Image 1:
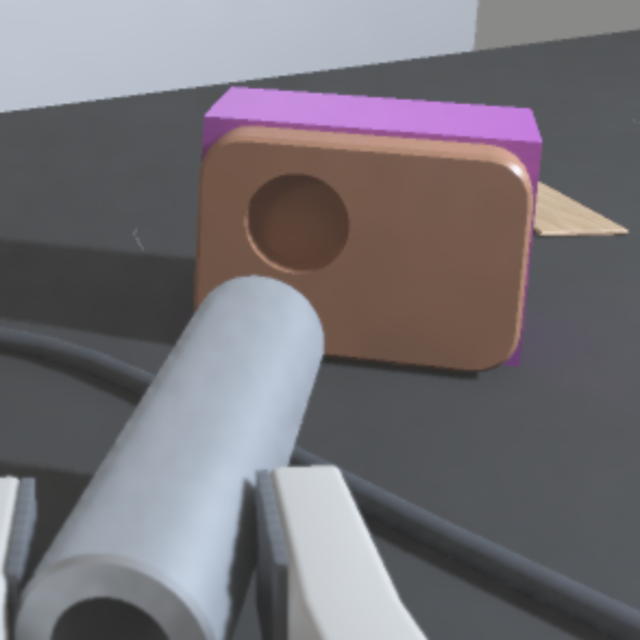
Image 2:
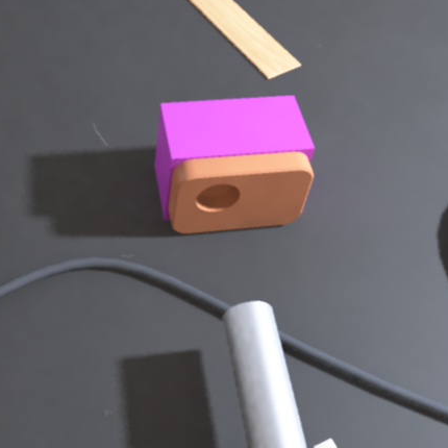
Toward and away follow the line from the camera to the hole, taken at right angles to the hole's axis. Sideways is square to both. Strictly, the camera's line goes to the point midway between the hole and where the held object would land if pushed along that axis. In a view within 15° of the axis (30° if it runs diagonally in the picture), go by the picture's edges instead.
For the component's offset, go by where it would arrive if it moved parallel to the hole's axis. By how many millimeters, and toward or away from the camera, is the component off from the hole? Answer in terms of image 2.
2.5 mm away from the camera.

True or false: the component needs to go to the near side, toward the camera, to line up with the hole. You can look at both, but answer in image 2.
True

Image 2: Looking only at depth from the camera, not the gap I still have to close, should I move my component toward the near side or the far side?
Toward the near side.
